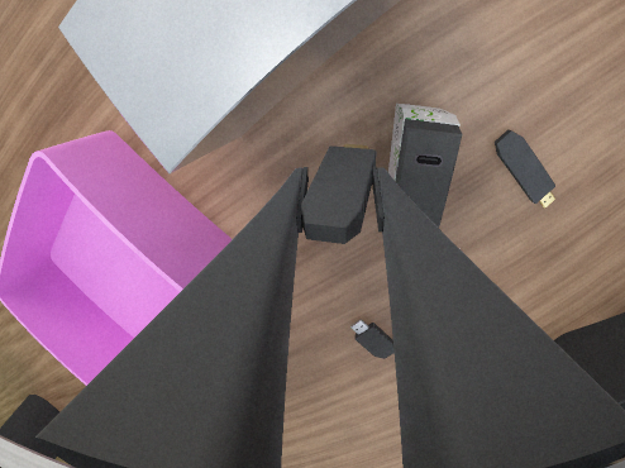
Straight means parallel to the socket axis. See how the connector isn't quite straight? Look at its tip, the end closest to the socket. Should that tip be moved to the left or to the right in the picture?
Left
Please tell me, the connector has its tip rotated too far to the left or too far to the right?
Too far to the right.
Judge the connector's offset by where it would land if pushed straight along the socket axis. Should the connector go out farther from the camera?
Yes
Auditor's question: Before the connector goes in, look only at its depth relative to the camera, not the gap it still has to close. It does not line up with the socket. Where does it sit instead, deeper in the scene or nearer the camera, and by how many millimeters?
Nearer the camera, 11 mm
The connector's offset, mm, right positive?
-24 mm
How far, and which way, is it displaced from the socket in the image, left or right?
24 mm left
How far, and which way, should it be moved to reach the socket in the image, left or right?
24 mm right
